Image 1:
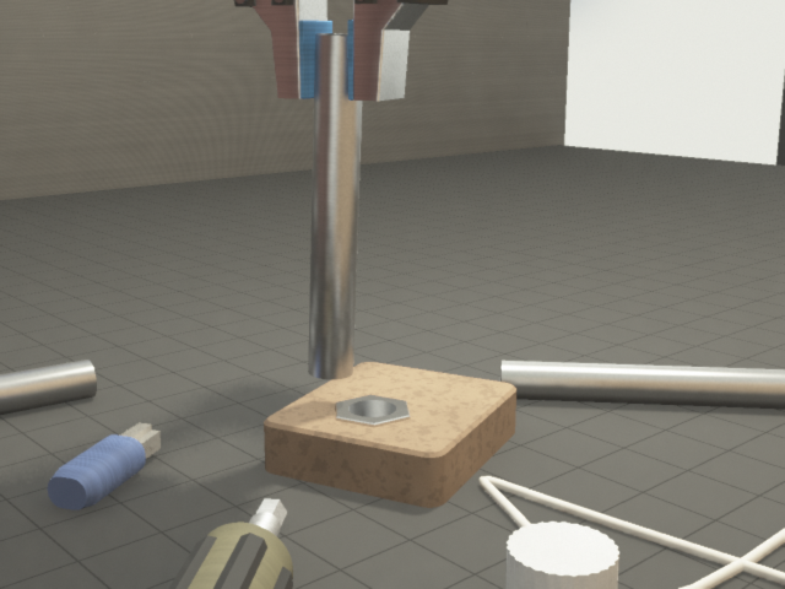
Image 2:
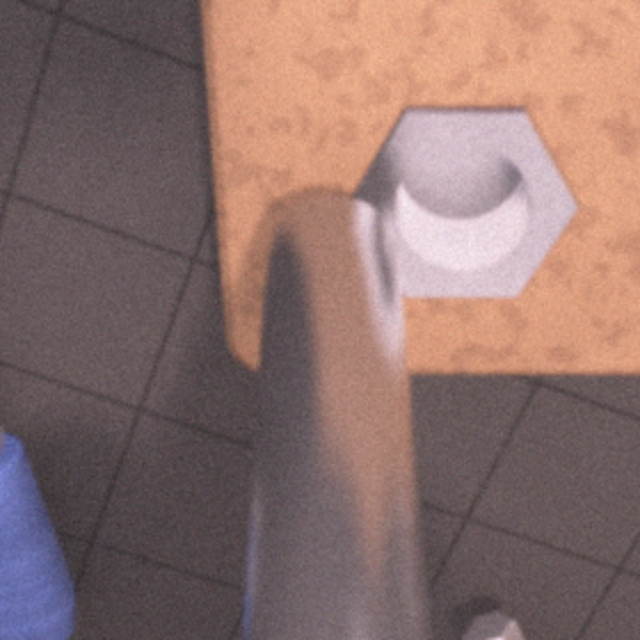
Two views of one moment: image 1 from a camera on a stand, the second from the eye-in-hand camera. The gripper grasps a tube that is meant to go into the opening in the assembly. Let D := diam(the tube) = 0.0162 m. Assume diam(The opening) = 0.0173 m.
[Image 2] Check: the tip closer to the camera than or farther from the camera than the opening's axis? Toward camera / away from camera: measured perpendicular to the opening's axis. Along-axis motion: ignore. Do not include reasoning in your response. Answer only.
Farther

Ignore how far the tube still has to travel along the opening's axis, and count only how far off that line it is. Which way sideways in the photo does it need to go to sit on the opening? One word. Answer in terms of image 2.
right

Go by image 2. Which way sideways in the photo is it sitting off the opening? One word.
left

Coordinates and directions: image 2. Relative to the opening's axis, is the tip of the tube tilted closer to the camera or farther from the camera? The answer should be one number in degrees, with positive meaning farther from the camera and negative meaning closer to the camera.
0

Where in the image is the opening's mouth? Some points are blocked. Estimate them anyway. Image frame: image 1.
(372, 408)

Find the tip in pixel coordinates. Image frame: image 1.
(330, 371)

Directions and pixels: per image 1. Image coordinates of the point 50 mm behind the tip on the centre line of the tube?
(334, 235)

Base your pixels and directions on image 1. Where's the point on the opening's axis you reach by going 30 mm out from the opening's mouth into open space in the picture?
(372, 327)

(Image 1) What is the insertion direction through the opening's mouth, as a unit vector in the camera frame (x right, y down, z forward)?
[0.00, 0.97, 0.24]

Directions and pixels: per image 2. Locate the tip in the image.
(332, 256)

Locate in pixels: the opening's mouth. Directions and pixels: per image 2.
(463, 208)

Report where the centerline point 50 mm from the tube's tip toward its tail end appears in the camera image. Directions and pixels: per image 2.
(335, 489)

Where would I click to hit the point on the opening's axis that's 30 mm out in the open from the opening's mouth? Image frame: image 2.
(470, 321)

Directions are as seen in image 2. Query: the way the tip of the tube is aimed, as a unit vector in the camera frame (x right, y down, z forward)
[-0.05, -0.58, 0.81]

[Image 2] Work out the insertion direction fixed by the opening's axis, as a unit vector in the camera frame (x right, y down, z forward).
[0.00, -0.58, 0.81]

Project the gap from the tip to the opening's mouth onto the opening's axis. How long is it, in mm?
11.5 mm

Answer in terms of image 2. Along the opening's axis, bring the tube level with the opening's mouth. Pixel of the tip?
(335, 216)

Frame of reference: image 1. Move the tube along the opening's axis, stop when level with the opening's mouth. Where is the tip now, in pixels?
(331, 402)

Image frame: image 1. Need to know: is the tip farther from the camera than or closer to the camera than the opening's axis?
Farther

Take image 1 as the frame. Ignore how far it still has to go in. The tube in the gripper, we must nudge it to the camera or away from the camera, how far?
To the camera, 6.9 mm.
